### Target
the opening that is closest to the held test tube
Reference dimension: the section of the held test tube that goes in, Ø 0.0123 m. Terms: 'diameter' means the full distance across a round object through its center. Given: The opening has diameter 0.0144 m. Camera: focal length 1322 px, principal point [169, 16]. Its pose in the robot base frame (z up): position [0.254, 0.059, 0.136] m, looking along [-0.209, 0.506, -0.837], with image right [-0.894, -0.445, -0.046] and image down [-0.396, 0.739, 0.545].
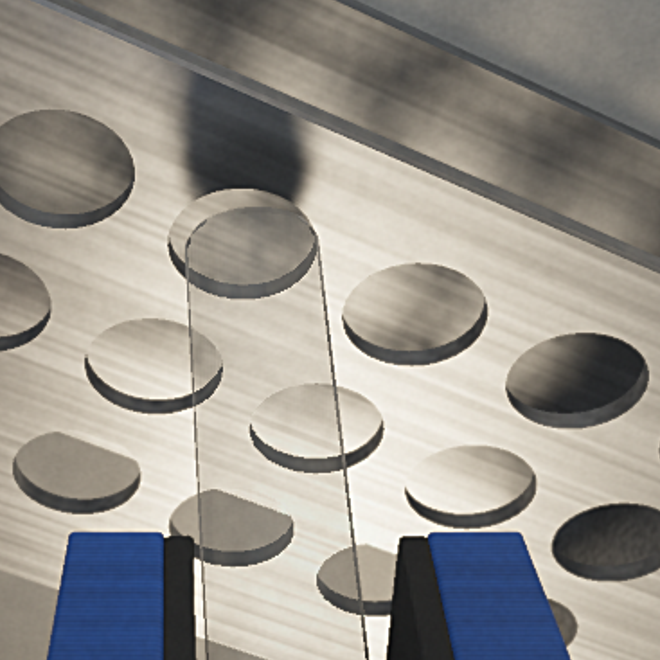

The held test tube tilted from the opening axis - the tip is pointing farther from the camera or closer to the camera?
closer

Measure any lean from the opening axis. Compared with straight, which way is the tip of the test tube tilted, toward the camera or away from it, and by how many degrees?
Toward the camera, 19.2°

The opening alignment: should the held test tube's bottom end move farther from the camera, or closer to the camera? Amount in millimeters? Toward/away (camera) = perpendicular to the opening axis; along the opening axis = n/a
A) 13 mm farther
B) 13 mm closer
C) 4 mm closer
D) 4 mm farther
D

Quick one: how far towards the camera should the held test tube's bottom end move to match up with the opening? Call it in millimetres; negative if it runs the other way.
-4

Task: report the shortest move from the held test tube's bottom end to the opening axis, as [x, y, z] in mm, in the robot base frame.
[-1.4, 4.3, 0.0]

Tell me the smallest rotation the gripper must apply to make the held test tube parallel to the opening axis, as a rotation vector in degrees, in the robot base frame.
[15, 13, 0]

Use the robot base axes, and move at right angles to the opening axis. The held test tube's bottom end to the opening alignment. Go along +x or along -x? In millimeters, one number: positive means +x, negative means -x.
-1

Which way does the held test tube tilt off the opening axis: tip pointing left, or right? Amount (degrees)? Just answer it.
left, 4.0 degrees

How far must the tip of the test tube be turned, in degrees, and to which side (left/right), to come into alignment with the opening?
4.0 degrees, right

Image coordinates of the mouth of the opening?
[242, 245]

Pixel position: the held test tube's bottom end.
[250, 236]

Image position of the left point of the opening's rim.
[167, 245]

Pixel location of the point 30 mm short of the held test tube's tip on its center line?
[280, 579]

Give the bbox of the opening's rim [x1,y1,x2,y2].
[167, 189, 316, 299]

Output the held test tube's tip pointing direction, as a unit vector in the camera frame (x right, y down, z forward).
[-0.04, -0.79, 0.61]

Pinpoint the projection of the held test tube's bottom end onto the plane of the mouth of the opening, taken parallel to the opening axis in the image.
[250, 210]

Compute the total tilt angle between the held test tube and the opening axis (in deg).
19.6 degrees
